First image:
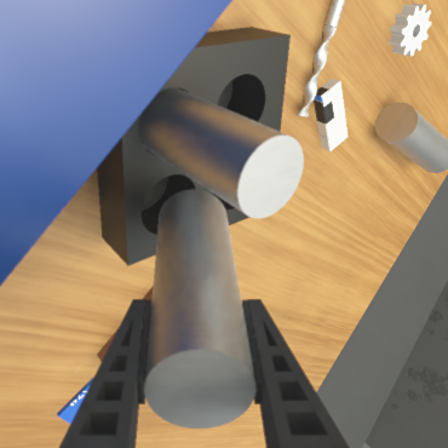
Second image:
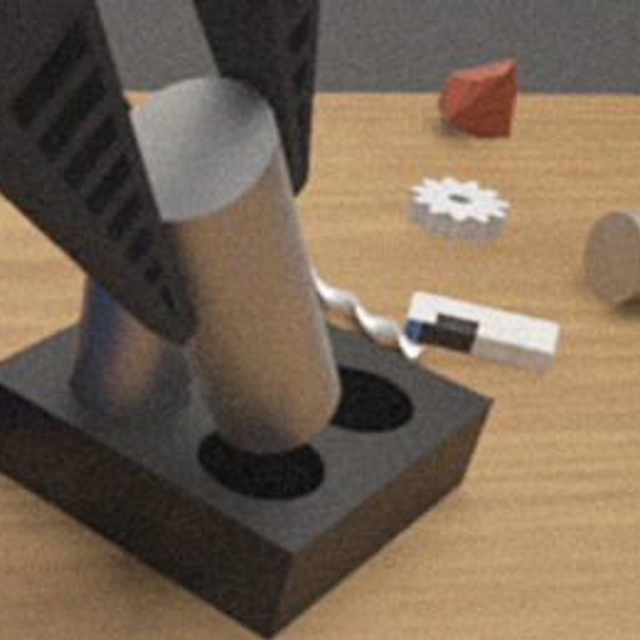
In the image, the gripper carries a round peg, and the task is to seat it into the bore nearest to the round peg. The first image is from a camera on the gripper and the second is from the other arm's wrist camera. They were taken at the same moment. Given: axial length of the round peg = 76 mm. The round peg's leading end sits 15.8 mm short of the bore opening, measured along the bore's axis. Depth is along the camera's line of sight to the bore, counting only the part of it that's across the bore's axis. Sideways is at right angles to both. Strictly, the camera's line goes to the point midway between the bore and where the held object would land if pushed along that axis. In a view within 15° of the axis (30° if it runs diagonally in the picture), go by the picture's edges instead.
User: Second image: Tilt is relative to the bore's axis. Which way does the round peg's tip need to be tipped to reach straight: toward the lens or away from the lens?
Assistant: Toward the lens, by 31°.

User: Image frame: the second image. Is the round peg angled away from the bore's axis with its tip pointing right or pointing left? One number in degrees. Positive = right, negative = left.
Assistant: 16

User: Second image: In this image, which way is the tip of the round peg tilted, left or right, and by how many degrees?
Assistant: Right, 16 degrees

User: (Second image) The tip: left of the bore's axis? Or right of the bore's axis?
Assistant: Left
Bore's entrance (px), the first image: (169, 205)
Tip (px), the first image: (192, 219)
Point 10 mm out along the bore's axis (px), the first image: (183, 215)
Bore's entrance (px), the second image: (261, 461)
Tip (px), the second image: (272, 394)
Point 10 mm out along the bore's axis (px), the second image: (271, 421)
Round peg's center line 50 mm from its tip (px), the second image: (223, 249)
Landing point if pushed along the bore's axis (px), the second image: (257, 458)
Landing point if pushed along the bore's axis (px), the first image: (170, 202)

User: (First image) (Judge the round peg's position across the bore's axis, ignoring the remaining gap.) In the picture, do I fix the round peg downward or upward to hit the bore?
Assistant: Fix it downward in the picture.

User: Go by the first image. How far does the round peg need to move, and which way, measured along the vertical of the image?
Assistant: 1 mm toward the bottom
